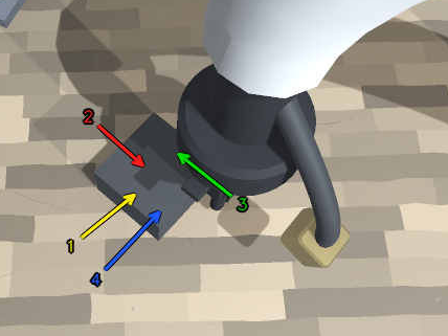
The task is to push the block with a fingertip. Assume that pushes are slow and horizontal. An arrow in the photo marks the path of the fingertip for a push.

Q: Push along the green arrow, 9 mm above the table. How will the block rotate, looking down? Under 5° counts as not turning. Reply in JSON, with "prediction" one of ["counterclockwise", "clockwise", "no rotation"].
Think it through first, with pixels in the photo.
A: The push goes from [230, 195] to [179, 154].
In the photo, it goes mostly left.
The center of mass is at [156, 176].
The push's line passes above the center of mass.
Pushing left, above the center of mass, turns it counterclockwise.
Answer: {"prediction": "counterclockwise"}
